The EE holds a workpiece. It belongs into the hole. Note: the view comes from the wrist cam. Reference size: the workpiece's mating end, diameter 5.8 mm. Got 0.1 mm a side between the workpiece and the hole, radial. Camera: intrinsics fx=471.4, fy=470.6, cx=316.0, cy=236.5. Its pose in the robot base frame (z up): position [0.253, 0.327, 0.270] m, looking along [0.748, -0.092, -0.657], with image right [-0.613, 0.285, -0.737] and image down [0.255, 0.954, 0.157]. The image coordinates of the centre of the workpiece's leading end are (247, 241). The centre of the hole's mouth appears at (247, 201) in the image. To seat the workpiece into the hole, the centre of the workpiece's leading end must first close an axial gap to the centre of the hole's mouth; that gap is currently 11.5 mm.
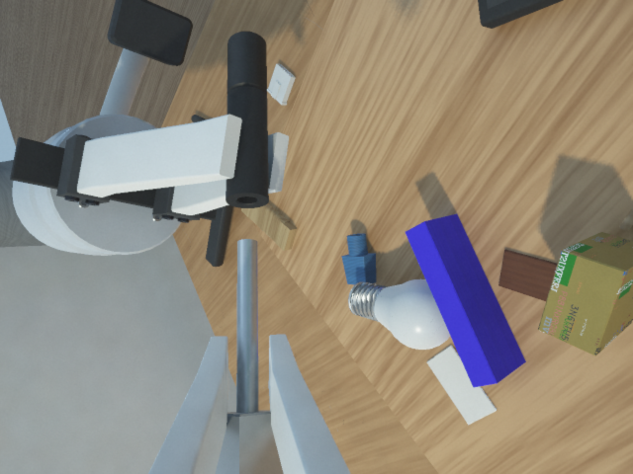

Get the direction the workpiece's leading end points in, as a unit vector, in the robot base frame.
[0.00, -0.95, -0.31]

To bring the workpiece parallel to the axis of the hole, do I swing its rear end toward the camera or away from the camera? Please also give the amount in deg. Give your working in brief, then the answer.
If it were straight, the workpiece would be seen about 74° from end-on
It's seen about 73° from end-on
Its rear end leans 74 - 73 = 1° toward the camera, so its leading end points away from the camera
=> Away, 1°

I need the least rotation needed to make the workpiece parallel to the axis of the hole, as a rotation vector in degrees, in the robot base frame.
[0, 0, 0]

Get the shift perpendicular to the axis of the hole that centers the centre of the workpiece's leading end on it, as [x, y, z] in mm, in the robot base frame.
[-2.6, -0.5, 1.4]

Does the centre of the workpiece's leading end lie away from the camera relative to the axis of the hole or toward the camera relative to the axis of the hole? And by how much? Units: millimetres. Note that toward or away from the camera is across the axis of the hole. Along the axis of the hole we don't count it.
Away, 3.0 mm

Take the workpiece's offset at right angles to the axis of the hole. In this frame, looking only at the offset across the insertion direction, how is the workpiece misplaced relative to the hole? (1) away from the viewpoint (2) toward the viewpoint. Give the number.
1
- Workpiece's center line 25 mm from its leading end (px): (247, 329)
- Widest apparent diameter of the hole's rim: 21 px
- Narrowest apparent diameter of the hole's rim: 8 px
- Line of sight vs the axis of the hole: 69°
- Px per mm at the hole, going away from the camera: 1.3
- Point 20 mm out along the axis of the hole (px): (247, 268)
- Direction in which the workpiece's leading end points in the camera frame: [-0.04, -0.96, 0.29]
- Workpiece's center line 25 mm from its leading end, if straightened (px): (247, 329)
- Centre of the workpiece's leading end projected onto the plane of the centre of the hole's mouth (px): (247, 204)
